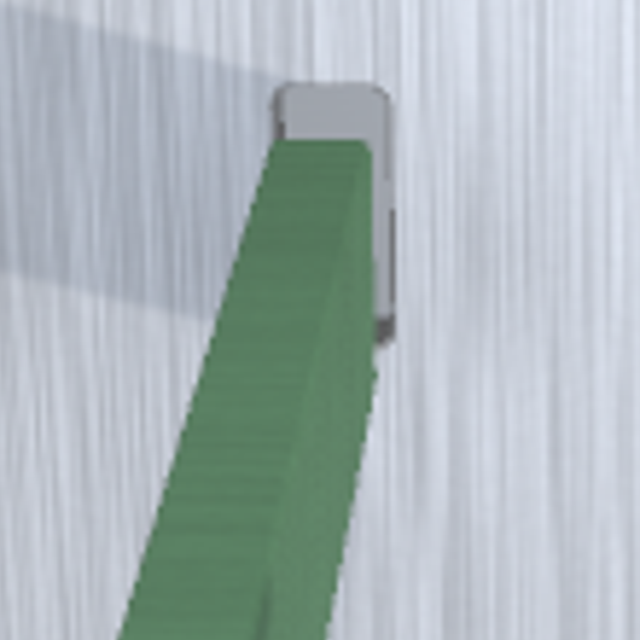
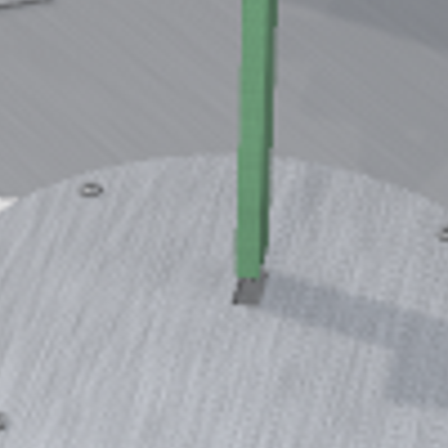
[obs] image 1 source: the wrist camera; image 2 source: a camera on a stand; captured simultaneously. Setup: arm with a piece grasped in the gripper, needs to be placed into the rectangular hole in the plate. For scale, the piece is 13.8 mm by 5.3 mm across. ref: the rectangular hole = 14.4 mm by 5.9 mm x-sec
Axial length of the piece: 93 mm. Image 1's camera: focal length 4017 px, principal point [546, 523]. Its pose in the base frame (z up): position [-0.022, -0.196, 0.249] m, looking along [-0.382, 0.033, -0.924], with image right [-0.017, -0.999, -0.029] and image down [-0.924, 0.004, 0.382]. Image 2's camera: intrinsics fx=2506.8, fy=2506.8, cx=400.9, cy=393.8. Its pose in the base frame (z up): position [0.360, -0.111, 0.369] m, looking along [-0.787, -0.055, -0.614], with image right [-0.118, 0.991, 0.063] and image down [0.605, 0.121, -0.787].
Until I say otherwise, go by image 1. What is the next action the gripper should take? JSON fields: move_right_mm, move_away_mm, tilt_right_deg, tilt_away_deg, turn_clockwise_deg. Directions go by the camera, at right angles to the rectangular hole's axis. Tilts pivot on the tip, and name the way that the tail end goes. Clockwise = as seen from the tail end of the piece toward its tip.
{"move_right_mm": -0.1, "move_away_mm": -0.3, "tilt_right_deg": 0, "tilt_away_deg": 0, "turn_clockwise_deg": 0}
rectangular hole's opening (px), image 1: [333, 219]
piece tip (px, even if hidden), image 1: [324, 262]
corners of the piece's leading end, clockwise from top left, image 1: [281, 147], [360, 147], [366, 375], [289, 375]
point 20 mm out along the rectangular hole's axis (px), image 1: [302, 346]
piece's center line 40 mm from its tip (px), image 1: [250, 564]
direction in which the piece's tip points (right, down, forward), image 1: [0.03, -0.39, 0.92]
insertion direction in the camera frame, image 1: [0.03, -0.38, 0.92]
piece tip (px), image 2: [251, 262]
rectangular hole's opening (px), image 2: [250, 286]
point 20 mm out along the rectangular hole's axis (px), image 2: [253, 211]
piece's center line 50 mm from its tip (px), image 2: [258, 65]
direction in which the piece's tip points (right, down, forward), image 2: [-0.06, 0.79, 0.61]
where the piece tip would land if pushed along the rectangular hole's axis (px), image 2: [251, 285]
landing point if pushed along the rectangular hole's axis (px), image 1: [333, 224]
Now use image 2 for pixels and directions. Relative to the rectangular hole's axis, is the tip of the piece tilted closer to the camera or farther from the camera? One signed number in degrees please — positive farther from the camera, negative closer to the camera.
0
